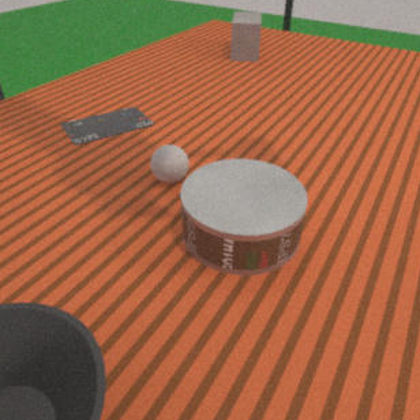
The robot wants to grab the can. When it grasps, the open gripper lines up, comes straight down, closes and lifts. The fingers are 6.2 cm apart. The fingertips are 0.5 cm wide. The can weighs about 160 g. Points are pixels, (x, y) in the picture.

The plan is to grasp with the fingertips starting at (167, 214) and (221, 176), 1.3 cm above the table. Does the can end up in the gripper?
No
